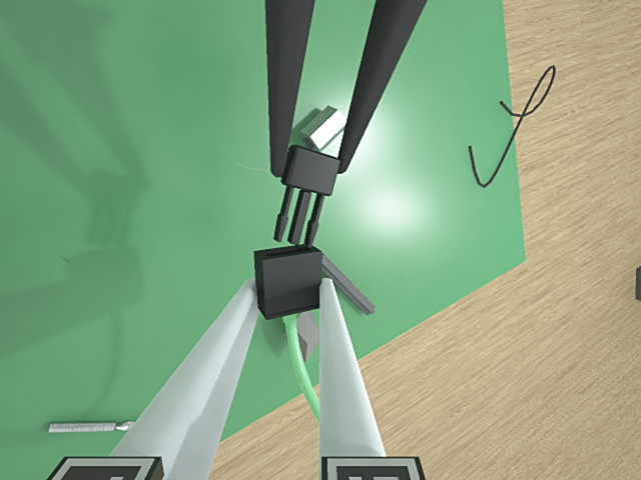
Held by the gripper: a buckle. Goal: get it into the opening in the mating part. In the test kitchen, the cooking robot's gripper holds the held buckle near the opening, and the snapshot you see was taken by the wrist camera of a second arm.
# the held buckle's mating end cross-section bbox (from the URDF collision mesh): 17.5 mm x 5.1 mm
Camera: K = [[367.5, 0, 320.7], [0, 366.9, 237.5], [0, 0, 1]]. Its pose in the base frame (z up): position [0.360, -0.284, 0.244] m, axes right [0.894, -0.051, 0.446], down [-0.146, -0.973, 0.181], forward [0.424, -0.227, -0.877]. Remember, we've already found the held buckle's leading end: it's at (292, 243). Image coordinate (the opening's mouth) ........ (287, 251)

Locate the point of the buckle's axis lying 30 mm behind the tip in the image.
(310, 172)
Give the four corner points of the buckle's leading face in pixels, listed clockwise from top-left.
(273, 238), (306, 244), (311, 247), (277, 241)
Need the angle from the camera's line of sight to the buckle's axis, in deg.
80.8°
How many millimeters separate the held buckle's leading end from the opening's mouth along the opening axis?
2.9 mm
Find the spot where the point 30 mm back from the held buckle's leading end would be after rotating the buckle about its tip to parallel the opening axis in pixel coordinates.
(290, 170)
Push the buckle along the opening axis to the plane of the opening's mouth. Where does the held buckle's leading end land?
(292, 250)
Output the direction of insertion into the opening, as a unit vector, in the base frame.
[-0.02, -1.00, -0.07]
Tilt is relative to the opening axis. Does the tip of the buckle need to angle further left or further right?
Further right
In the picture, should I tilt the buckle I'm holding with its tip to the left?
No
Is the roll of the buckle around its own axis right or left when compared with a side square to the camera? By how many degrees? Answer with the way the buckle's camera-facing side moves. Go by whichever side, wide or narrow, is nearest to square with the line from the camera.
right, 24.4°
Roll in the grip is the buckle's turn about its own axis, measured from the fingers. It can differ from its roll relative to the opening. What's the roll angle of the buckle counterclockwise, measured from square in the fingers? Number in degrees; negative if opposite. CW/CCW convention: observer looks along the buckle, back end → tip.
0.2
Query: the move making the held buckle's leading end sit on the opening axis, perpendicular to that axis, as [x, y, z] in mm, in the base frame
[-2.5, 0.0, 0.3]
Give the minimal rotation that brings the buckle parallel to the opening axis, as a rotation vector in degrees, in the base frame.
[1, -1, 17]
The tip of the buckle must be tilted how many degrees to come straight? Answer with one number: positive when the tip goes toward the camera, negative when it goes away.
-7.2°
